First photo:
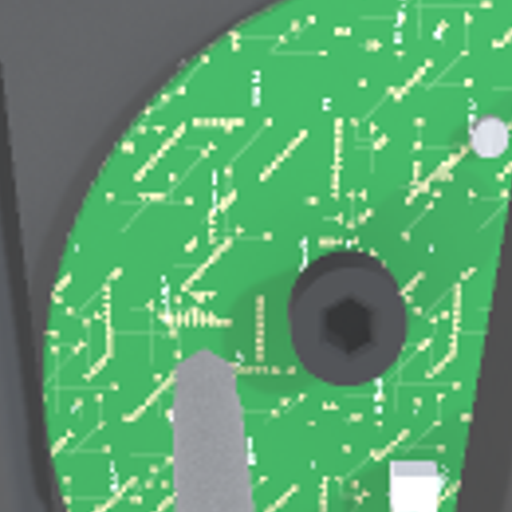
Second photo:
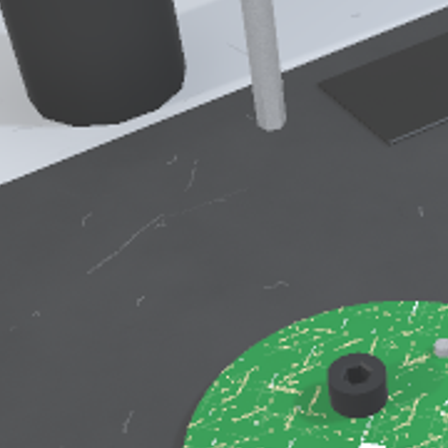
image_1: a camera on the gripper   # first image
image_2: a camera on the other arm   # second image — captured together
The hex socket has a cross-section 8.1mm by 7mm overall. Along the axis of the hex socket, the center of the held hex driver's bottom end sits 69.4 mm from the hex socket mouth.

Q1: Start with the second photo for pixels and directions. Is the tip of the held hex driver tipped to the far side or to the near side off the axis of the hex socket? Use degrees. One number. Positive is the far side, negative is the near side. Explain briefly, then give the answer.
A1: Tip at [272, 123]
30 mm back along its center line: [257, 11]
If it were straight, that would be at [256, 9]
The difference has a component of 1.6 px to the near side
At about 2.04 px/mm, that's 1.6 / 2.04 = 0.8 mm
Its rear end leans asin(0.8 / 30) = 2° that way, so its tip points to the far side
Answer: 2

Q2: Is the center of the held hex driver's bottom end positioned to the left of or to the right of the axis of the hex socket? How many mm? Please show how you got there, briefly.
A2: Tip at [272, 123], hex socket at [356, 373]
Gap along the axis ≈ 69.4 mm
Pushed straight in, it lands at [301, 330]
Its miss has a component of 49.6 px left
Scale that way ≈ 3.39 px/mm
Offset = 49.6 / 3.39 = 14.6 mm
Answer: left, 14.6 mm

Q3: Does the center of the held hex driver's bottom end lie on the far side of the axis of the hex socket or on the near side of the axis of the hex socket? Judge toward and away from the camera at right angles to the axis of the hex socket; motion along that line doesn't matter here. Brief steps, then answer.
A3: The second photo: tip at [272, 123], hex socket at [356, 373]
The first photo: tip at [204, 380], hex socket at [349, 328]
Let g be the gap along the axis, d the offset away from the second photo's camera, and s the offset to the right in the second photo
s ≈ -14.6 mm
In the second photo it looks 64.9 mm out along the axis: 0.73 g + 0.68 d + 0.02 s = 64.9
In the first photo it looks 1.1 mm out along the axis: 0.29 g - 0.95 d - 0.1 s = 1.1
Solving: g = 69.3 mm, d = 21.5 mm
Answer: far side

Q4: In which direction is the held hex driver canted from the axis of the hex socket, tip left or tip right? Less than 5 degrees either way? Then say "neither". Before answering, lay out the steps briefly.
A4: Tip at [272, 123]
30 mm back along its center line: [257, 11]
If it were straight, that would be at [256, 9]
The difference has a component of 1.7 px right
At about 4.26 px/mm, that's 1.7 / 4.26 = 0.4 mm
Its rear end leans asin(0.4 / 30) = 1° that way, so its tip points left
Answer: neither

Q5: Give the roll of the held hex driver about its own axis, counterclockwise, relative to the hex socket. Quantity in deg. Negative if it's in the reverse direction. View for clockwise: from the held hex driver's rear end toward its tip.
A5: 0

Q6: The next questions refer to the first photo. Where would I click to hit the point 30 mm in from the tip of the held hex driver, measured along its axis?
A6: [212, 483]

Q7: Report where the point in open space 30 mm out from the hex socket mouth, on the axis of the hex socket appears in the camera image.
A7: [364, 393]

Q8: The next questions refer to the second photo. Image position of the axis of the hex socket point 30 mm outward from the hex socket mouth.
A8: [348, 291]

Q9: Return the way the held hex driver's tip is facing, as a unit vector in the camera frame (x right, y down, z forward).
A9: [0.07, 0.62, 0.78]

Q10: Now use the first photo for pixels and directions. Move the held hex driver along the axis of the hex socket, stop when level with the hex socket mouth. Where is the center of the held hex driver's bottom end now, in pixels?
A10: [202, 227]

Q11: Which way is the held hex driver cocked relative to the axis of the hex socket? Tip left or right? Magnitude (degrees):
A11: left, 1 degree

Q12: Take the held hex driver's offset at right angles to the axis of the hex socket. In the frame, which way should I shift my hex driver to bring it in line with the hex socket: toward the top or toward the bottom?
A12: bottom

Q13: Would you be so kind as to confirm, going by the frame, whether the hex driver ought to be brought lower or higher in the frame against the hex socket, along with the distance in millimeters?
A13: Lower, 14.2 mm
